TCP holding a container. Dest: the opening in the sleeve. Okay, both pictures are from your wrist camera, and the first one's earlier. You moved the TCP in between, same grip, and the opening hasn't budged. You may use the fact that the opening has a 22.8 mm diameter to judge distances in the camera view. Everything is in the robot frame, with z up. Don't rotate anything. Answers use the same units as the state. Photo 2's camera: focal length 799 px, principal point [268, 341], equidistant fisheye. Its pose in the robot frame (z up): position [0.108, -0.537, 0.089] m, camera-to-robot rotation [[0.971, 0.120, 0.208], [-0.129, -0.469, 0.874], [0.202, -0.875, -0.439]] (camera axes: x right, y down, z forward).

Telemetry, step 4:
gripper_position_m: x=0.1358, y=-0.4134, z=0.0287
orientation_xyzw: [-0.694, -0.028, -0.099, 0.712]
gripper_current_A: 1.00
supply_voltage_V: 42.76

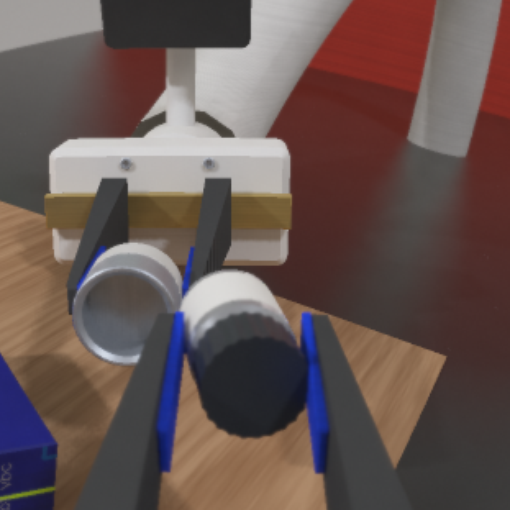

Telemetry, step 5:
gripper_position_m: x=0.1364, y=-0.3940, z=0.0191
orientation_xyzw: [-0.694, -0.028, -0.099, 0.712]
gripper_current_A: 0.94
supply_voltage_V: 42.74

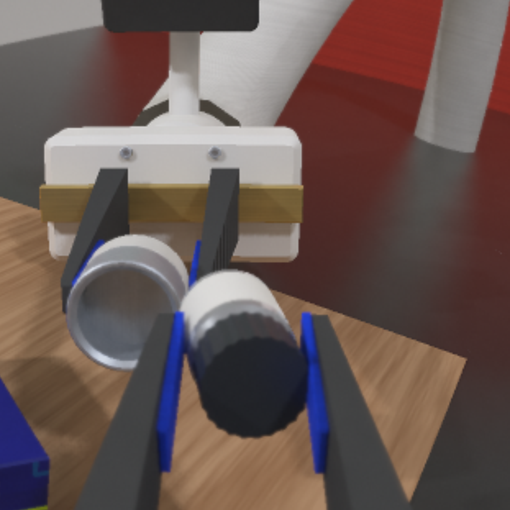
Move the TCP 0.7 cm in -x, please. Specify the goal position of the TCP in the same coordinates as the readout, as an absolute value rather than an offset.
x=0.1294, y=-0.3940, z=0.0191

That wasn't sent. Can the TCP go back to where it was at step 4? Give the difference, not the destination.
x=-0.0006, y=-0.0194, z=0.0096
